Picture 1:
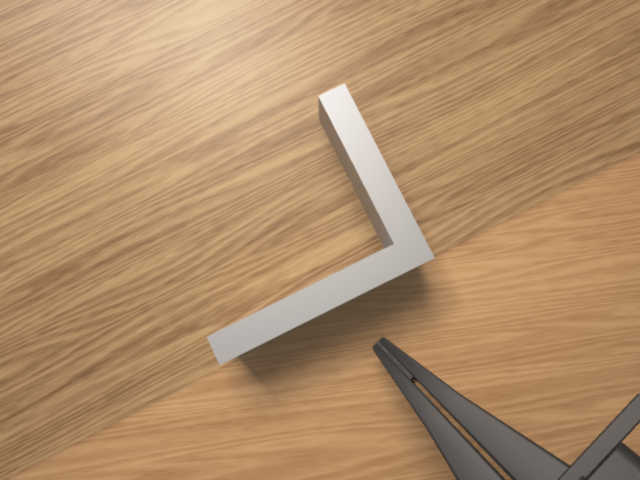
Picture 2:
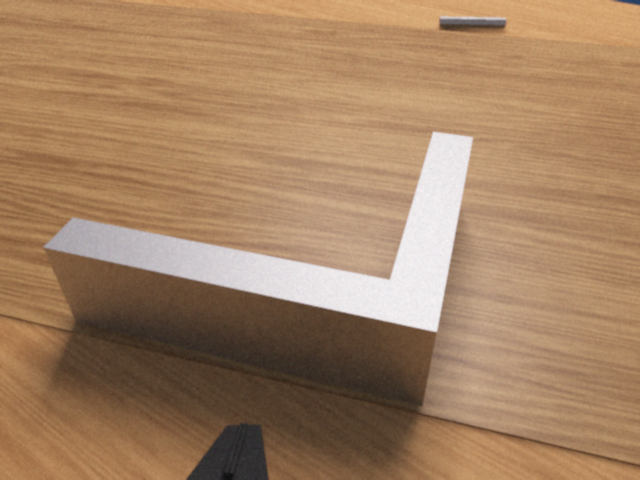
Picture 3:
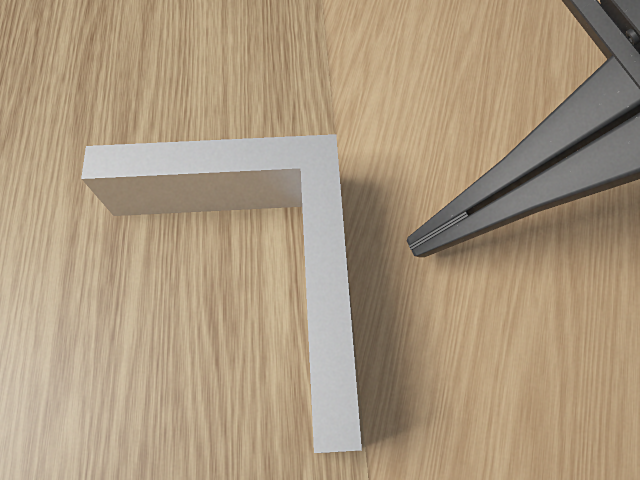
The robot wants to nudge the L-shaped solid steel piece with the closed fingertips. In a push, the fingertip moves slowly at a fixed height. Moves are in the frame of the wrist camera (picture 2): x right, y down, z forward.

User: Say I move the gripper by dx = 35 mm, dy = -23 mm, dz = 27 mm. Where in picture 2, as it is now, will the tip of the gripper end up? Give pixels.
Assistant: (376, 326)

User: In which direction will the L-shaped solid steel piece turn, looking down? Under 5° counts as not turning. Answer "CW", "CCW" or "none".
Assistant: CCW
